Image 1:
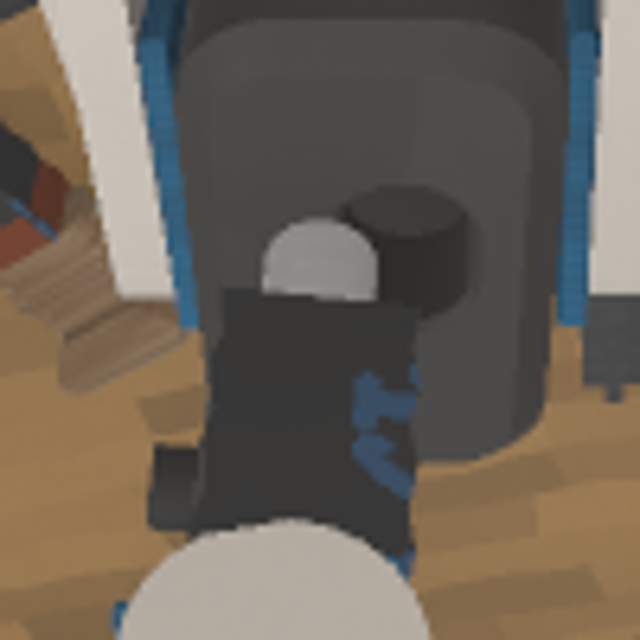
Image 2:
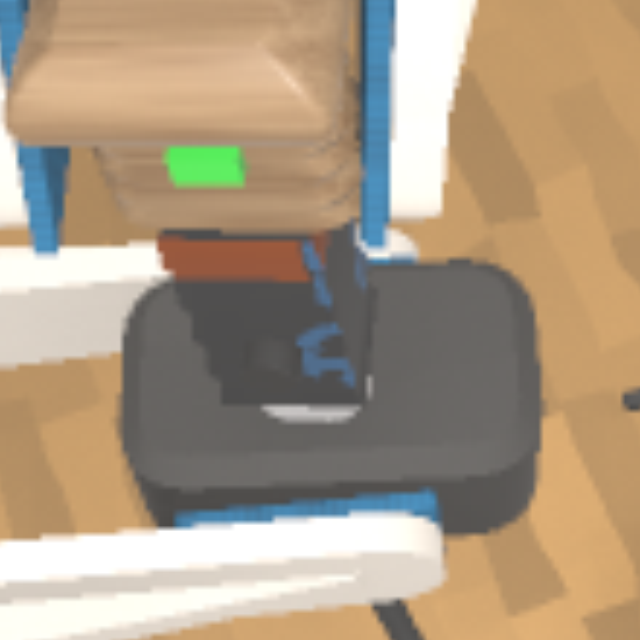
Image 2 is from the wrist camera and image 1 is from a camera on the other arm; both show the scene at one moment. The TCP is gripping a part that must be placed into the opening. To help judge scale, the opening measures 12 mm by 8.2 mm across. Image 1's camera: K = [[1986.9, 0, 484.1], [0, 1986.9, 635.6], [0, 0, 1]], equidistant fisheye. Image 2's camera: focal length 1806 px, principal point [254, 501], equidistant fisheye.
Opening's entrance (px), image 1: [404, 262]
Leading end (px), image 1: [318, 281]
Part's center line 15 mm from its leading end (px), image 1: [303, 463]
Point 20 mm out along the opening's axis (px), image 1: [395, 529]
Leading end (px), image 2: [314, 388]
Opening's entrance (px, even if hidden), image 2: [300, 342]
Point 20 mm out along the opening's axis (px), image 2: [280, 226]
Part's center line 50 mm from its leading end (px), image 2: [199, 54]
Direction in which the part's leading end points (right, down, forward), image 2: [0.18, 0.40, 0.90]
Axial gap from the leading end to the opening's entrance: 0.5 mm
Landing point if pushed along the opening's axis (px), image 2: [314, 391]
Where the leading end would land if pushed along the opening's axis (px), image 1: [319, 275]
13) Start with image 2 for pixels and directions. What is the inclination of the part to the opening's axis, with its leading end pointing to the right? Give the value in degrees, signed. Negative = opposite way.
5
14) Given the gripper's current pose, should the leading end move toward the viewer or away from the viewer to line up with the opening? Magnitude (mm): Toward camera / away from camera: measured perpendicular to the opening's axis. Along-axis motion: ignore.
Away, 5.3 mm
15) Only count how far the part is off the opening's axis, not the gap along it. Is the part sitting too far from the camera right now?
No
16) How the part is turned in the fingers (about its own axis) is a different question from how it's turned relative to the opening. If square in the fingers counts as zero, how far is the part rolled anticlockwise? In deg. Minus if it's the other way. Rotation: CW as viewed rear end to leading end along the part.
-8
